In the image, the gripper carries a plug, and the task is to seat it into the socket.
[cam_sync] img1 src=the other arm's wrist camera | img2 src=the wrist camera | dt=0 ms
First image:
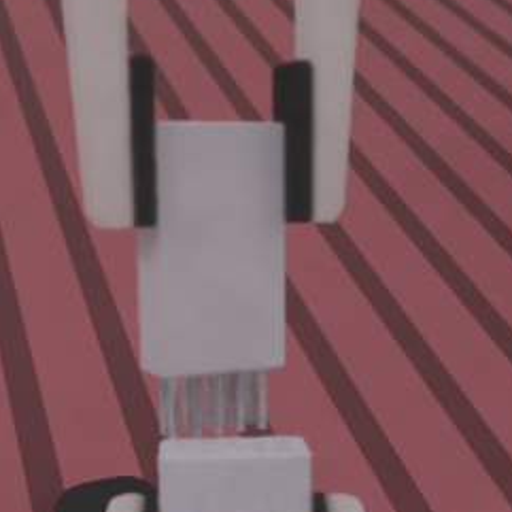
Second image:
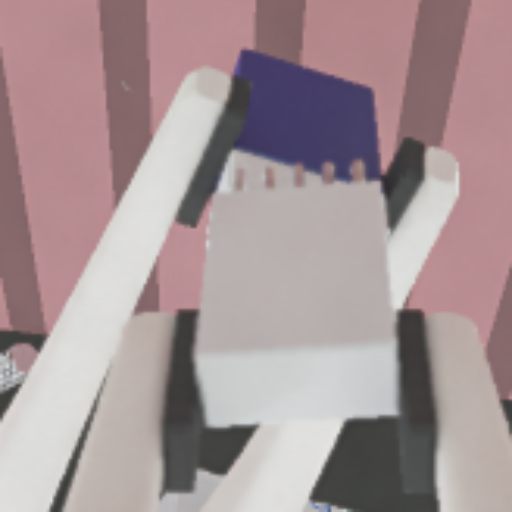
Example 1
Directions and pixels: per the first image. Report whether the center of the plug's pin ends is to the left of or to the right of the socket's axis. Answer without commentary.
left
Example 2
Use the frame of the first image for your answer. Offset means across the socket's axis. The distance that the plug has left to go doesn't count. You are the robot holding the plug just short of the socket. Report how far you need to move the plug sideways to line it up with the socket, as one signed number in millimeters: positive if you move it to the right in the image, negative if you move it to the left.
+2 mm
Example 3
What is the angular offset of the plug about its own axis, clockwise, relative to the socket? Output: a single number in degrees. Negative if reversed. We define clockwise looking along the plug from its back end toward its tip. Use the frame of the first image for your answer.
-23.1
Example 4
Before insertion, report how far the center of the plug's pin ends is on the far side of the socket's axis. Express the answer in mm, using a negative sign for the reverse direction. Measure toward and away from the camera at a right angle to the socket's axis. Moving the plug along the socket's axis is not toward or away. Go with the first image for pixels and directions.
6
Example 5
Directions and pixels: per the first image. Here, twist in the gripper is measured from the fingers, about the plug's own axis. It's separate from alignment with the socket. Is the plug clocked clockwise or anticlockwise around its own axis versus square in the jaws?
anticlockwise
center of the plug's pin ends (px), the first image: (214, 430)
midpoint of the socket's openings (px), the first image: (233, 445)
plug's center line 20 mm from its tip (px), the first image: (210, 239)
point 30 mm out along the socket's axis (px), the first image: (229, 135)
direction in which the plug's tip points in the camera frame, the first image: [0.01, 0.97, 0.23]
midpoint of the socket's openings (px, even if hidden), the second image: (296, 245)
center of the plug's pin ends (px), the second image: (299, 182)
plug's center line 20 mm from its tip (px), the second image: (299, 302)
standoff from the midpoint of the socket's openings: 0 mm
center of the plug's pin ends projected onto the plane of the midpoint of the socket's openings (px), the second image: (299, 181)
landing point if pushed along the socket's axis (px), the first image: (214, 432)
